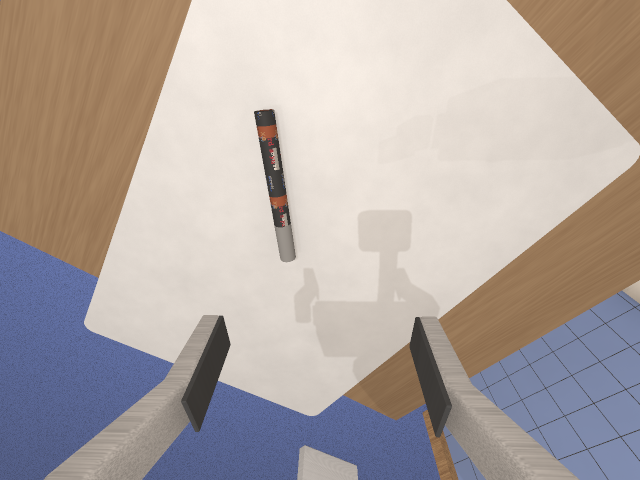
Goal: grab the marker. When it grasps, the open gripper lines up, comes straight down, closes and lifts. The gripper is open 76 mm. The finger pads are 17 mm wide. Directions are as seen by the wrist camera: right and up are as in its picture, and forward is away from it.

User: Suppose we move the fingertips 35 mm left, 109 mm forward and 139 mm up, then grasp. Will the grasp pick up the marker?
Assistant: Yes.

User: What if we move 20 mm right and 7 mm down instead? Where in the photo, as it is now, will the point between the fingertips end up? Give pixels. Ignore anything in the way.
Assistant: (368, 346)

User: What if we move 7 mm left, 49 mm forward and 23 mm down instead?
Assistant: (307, 343)
